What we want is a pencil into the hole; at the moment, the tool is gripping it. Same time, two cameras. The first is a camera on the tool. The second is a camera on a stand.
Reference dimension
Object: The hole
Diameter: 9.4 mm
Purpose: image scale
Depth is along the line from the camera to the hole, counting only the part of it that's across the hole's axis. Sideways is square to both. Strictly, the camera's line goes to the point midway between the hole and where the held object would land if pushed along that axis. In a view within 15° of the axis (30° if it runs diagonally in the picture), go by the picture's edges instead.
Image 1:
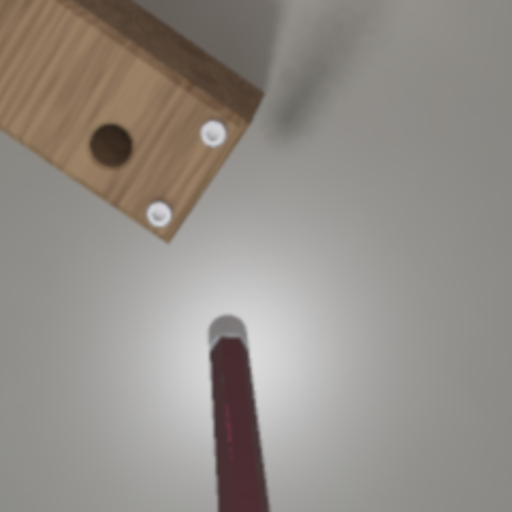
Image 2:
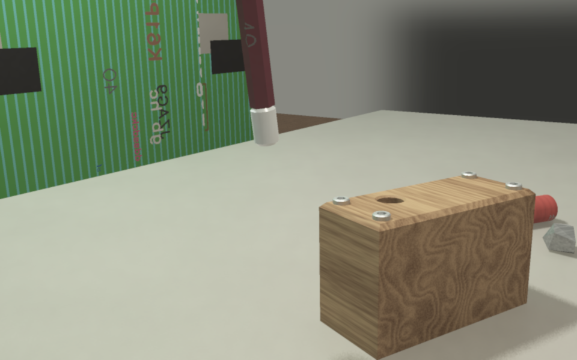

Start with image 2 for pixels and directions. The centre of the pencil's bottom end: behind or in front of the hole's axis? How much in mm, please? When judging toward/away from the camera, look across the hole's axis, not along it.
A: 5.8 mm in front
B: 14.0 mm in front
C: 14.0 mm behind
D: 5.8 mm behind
B
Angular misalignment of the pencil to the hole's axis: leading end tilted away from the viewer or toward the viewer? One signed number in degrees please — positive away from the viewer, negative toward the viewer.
+6
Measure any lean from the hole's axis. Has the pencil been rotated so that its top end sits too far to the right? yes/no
no
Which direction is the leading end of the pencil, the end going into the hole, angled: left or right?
right
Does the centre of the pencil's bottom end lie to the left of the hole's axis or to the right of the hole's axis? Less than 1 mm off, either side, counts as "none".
left
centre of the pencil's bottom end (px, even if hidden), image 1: (227, 331)
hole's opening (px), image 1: (110, 146)
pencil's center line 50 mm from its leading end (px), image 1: (236, 433)
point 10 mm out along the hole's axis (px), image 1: (101, 155)
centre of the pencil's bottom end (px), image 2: (267, 143)
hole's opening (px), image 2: (390, 199)
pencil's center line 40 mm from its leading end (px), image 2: (251, 16)
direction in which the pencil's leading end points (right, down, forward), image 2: [0.11, 0.93, 0.34]
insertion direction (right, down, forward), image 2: [0.02, 0.97, 0.24]
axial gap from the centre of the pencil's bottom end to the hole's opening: 22.7 mm
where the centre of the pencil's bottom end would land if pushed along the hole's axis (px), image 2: (269, 211)
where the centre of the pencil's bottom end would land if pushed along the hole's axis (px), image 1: (237, 298)
